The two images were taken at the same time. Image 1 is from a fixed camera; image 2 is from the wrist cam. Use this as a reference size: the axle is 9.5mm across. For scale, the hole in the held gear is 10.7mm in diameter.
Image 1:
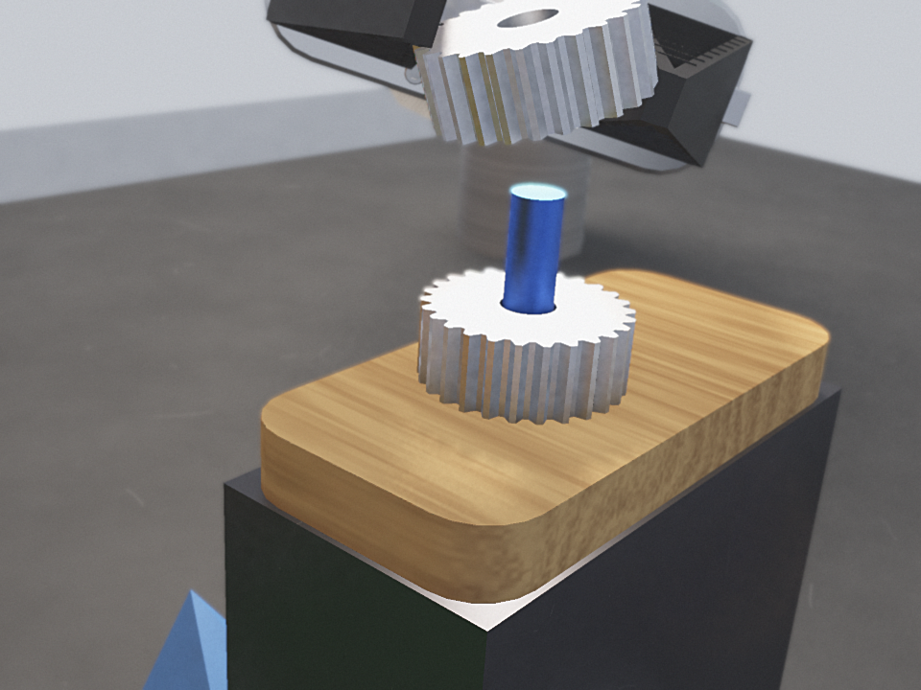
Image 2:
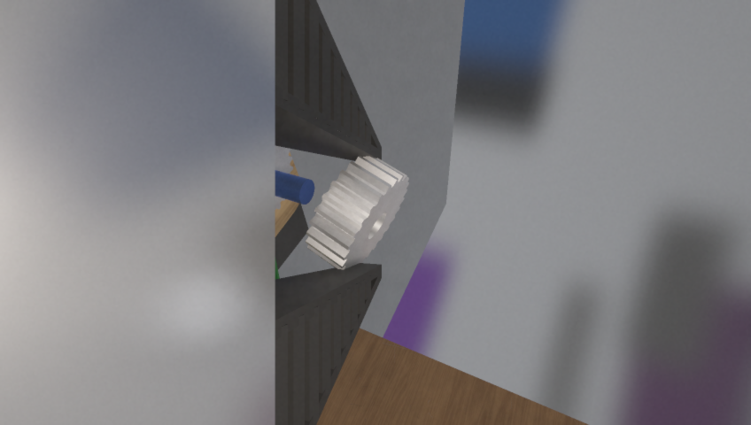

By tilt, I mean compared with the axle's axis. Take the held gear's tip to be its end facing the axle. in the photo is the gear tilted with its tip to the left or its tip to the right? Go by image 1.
right
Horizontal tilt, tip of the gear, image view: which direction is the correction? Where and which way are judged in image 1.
Left
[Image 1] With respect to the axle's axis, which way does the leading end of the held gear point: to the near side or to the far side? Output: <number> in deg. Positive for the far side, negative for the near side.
6
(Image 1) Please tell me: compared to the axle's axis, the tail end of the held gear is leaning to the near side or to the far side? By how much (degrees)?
Near side, 6 degrees
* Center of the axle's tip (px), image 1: (538,192)
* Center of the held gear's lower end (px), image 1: (544,103)
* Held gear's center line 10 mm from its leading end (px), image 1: (533,45)
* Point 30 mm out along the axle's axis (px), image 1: (554,16)
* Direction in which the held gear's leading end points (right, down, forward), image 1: [0.22, 0.87, 0.45]
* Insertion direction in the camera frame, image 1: [-0.06, 0.92, 0.38]
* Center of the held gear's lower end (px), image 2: (342,203)
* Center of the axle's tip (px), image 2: (307,192)
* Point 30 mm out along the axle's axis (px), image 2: (381,213)
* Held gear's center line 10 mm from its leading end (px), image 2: (366,218)
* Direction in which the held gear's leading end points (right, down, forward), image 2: [-0.82, -0.52, 0.24]
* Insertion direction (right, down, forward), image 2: [-0.90, -0.26, 0.35]
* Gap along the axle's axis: 15.5 mm
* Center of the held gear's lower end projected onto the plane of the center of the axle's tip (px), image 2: (306,192)
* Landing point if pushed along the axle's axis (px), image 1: (536,191)
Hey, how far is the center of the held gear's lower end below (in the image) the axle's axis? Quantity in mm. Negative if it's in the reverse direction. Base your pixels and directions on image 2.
0.3
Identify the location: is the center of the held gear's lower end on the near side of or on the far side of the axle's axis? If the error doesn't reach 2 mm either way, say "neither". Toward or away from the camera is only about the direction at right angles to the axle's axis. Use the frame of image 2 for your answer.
neither
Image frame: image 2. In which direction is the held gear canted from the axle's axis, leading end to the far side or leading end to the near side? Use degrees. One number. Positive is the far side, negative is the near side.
-6
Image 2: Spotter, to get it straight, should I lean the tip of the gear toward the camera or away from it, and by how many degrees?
Away from the camera, 6°
